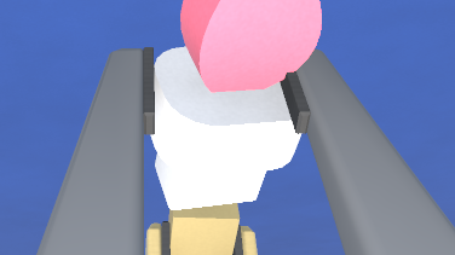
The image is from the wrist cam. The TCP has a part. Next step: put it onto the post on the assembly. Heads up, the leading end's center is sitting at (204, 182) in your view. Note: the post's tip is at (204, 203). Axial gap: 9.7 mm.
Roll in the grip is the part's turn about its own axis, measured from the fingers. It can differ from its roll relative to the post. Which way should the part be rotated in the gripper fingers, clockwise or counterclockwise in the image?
Clockwise

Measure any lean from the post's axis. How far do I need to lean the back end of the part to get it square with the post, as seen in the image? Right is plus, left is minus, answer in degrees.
-5°

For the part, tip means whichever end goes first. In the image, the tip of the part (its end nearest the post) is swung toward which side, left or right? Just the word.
left

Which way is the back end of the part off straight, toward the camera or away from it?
Away from the camera, by 2°.

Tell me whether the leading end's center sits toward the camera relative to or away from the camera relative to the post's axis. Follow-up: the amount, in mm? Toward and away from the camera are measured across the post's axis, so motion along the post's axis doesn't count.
Toward, 2 mm

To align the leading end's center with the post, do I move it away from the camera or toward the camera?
Away

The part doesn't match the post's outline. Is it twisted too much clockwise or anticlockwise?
anticlockwise

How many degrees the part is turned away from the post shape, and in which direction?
14° counterclockwise
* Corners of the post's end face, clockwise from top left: (171, 187), (235, 189), (240, 219), (173, 217)
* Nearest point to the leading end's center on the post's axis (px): (209, 173)
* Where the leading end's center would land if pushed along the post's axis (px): (200, 211)
